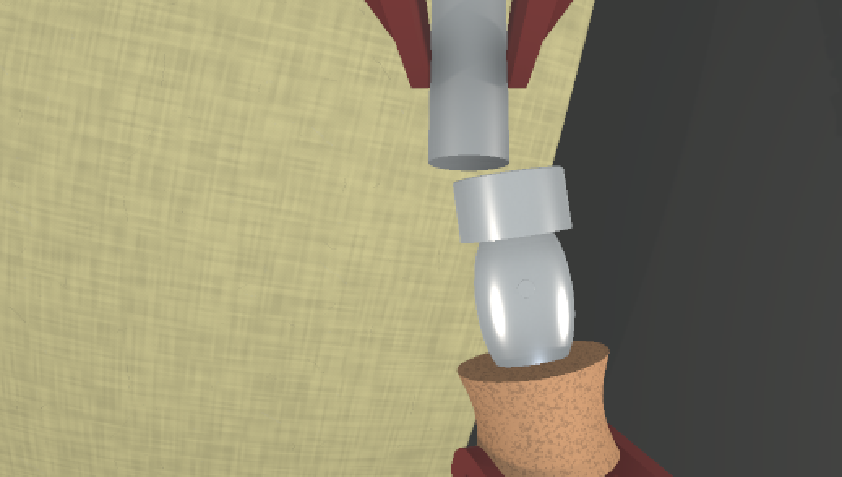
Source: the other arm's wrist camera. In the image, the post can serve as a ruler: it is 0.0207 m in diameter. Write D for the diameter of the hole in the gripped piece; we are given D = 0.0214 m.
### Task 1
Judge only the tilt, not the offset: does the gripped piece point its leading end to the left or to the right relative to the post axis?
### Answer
left
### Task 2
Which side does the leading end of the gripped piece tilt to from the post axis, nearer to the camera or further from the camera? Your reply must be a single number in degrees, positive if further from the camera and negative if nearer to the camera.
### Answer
-5.4
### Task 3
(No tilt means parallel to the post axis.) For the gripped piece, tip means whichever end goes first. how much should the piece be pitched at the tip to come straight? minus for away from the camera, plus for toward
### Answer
-5.4°
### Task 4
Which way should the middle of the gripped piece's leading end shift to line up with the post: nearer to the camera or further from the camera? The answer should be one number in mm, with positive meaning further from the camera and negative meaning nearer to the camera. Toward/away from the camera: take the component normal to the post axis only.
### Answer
-5
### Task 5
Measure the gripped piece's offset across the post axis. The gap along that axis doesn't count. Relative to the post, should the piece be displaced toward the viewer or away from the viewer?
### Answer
Toward the viewer
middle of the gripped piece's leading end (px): (507, 175)
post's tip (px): (468, 163)
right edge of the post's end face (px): (509, 163)
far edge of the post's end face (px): (470, 170)
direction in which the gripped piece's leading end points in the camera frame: [-0.13, -0.97, 0.19]
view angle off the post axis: 78.8°
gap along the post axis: 2 mm
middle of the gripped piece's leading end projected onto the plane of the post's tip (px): (507, 166)
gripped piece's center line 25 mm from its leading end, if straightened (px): (508, 271)
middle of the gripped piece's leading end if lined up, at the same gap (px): (468, 172)
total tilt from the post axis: 9.1°
